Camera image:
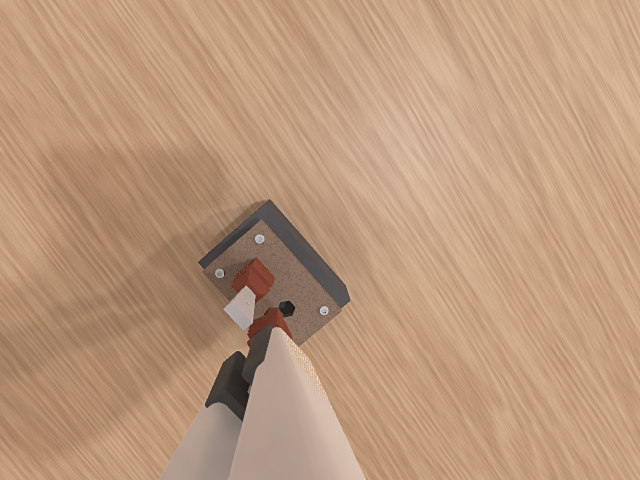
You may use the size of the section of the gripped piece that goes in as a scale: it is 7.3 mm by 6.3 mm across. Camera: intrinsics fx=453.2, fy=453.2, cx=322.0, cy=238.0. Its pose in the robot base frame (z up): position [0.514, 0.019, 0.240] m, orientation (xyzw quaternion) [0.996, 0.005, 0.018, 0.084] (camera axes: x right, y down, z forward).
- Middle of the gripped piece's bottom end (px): (273, 314)
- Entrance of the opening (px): (286, 309)
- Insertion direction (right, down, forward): [-0.03, -0.17, 0.99]
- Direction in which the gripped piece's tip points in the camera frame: [-0.07, -0.16, 0.98]
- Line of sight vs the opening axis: 19°
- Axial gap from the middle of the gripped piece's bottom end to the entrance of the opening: 17 mm
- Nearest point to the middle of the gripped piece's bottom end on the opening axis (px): (284, 322)
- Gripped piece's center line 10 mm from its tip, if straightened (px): (271, 324)
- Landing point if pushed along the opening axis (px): (275, 301)
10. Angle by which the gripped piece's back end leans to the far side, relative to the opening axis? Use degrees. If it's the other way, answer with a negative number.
-1
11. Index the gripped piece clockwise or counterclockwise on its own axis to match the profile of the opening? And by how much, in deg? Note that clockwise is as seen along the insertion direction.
Counterclockwise, 15°
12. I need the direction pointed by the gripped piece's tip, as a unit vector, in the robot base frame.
[-0.04, 0.00, -1.00]
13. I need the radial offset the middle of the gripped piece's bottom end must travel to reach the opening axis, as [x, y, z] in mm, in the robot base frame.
[4.4, -3.3, 0.0]
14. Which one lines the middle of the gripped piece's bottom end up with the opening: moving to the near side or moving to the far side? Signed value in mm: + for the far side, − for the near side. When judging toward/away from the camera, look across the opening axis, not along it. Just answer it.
2
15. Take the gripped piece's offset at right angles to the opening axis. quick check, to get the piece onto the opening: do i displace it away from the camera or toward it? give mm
away from the camera, 2 mm
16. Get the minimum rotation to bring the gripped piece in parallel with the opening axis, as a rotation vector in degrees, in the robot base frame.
[0, -2, 0]
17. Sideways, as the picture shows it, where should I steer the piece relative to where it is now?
Further right
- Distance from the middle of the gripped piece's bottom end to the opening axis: 6 mm
